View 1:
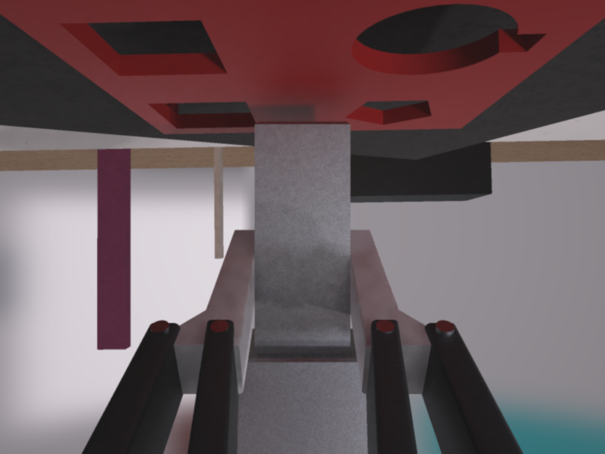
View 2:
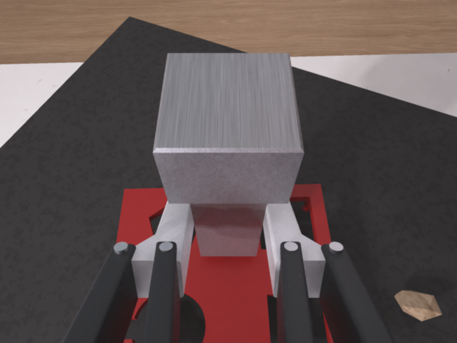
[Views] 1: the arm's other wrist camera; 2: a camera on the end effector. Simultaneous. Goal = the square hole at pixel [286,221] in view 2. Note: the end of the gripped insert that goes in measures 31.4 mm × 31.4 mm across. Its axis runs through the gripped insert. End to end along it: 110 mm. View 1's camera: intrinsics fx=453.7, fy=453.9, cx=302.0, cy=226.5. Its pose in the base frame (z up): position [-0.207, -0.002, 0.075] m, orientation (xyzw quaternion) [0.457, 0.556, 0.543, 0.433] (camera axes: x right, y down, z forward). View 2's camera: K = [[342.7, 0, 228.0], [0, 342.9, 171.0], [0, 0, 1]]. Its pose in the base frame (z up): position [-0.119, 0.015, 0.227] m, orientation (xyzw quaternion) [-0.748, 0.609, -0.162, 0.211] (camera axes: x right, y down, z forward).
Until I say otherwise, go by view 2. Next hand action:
Tilt the gripped insert's back end 2° towards the camera, pivoting on its tip. Shift the gripped insert 33.8 mm right and 15.9 mm away from the camera. Then slide it straight in.

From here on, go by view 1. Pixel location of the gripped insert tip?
[302, 130]

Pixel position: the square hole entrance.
[207, 116]

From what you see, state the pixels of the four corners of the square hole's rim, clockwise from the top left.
[147, 103], [245, 101], [257, 127], [176, 128]

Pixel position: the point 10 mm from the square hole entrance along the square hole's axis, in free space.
[208, 142]

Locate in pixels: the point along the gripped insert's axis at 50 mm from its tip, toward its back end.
[302, 268]

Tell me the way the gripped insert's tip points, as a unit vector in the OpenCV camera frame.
[0.00, -1.00, 0.00]

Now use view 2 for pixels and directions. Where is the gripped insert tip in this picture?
[228, 231]

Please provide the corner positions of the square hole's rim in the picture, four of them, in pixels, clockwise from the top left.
[257, 198], [309, 196], [318, 247], [261, 249]

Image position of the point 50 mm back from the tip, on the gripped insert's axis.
[228, 189]

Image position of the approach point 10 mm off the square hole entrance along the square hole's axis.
[288, 215]

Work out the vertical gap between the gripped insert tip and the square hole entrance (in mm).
8.3 mm

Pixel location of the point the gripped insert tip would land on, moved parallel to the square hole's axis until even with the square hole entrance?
[228, 236]

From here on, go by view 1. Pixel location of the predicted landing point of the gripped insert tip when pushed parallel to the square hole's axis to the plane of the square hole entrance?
[302, 108]

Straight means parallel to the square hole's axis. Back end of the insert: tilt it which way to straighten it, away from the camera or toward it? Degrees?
Toward the camera, 2°

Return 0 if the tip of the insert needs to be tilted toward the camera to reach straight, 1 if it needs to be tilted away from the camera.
1
